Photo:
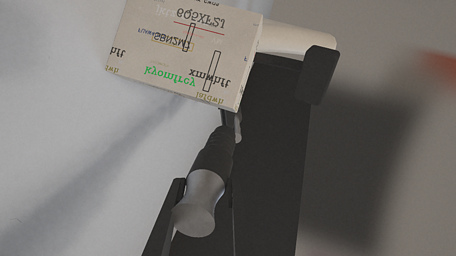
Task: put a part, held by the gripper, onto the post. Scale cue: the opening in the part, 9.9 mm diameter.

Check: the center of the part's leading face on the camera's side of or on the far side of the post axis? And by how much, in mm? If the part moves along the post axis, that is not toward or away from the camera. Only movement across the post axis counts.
5.6 mm to the camera's side
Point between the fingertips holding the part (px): [206, 180]
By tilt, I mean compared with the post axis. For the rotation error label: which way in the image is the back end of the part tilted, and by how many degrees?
Left, 10.8°
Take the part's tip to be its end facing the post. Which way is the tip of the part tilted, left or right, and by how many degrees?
Right, 10.8 degrees
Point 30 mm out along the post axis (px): [237, 159]
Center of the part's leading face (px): [224, 135]
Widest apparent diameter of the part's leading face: 23 px
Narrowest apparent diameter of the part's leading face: 19 px
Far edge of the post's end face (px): [235, 143]
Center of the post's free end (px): [235, 138]
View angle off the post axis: 29.0 degrees
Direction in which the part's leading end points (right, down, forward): [0.17, -0.46, 0.87]
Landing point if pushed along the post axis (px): [224, 132]
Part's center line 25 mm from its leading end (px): [217, 153]
